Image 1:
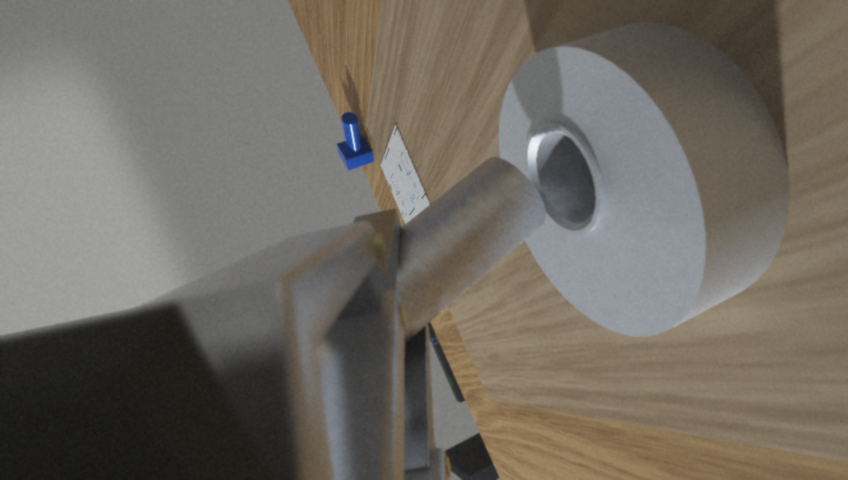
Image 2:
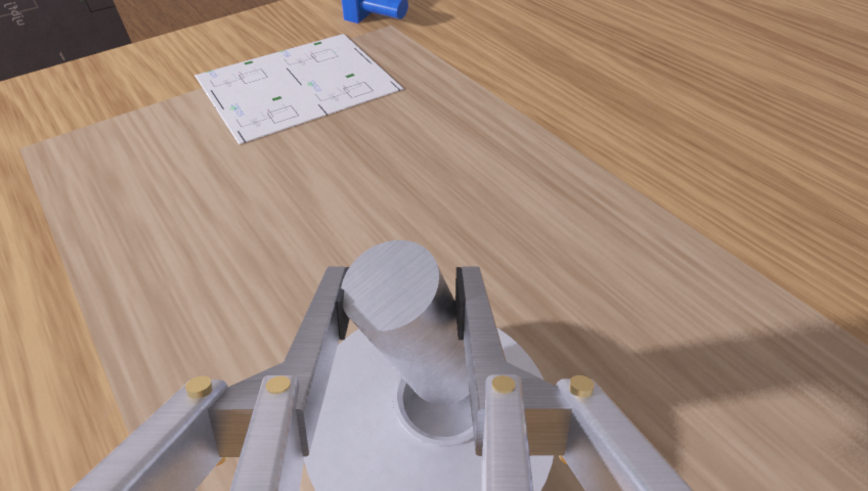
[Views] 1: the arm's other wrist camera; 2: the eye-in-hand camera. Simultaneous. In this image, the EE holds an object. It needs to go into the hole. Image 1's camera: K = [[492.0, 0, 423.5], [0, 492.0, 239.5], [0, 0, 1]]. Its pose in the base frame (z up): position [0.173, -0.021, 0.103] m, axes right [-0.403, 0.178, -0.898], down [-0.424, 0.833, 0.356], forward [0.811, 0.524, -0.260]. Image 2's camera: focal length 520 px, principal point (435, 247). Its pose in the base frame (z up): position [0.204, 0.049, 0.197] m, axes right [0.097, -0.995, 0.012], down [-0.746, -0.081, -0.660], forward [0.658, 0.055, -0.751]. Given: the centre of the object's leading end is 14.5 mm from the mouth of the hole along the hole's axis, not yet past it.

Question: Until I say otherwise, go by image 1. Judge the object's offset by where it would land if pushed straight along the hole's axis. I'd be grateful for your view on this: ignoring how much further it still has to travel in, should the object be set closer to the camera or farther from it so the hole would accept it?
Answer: closer
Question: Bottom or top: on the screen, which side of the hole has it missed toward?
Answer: top
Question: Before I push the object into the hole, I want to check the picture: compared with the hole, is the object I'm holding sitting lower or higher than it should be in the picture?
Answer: higher
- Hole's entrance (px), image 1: (558, 180)
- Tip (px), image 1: (513, 192)
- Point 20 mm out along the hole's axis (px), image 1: (504, 201)
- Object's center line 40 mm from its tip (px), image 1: (416, 272)
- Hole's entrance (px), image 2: (443, 394)
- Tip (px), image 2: (444, 366)
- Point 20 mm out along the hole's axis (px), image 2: (445, 367)
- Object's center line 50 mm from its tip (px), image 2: (400, 301)
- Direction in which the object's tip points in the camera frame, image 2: [0.25, 0.54, 0.80]
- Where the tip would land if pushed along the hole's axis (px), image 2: (443, 385)
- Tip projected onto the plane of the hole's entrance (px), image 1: (552, 177)
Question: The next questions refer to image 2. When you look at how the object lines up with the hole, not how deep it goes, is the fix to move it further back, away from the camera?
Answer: No
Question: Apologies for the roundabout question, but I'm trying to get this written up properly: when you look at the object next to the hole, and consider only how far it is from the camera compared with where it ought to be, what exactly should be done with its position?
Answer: Move it closer to the camera
